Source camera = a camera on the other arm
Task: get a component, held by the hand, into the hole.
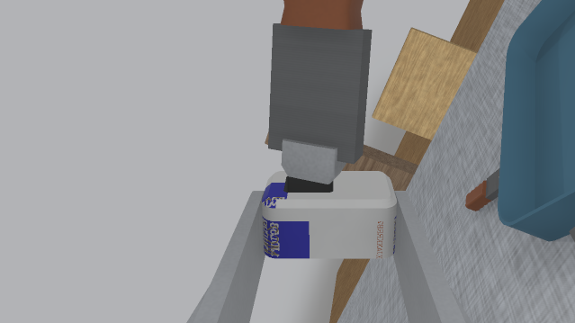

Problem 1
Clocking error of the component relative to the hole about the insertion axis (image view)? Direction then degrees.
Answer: CW 20 deg
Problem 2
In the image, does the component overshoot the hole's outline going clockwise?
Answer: Yes.
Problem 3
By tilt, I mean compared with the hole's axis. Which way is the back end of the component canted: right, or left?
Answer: It's canted right.
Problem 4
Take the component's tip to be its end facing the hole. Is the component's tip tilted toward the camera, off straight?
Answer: Yes.
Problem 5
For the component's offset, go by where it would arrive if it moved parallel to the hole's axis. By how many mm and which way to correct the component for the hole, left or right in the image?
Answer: 1 mm left
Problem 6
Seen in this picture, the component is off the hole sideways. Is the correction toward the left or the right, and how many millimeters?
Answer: Toward the left, 1 mm
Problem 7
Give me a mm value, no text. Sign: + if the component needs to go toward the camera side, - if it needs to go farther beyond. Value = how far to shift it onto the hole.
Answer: -22
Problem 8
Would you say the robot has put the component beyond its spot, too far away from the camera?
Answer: No
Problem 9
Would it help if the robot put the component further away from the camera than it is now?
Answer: Yes
